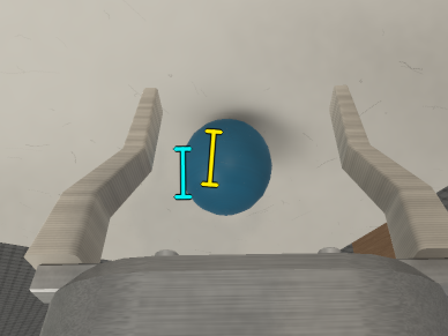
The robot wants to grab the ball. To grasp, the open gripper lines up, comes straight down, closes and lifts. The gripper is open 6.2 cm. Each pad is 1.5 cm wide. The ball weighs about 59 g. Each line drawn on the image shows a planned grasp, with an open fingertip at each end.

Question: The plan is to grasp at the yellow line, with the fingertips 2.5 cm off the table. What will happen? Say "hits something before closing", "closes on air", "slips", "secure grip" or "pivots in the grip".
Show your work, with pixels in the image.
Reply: Open fingertips: [209, 184] and [213, 131]
Way in: clear.
The fingers overlap it by 3.2 cm from their tips.
Width at the pads: 5.6 cm
Once gripped, the pads press on it head-on.
Weight: about 59 g
Center of mass: [226, 165], 1.0 cm horizontally from the middle of where it's gripped
The pads can hold that.
Answer: secure grip
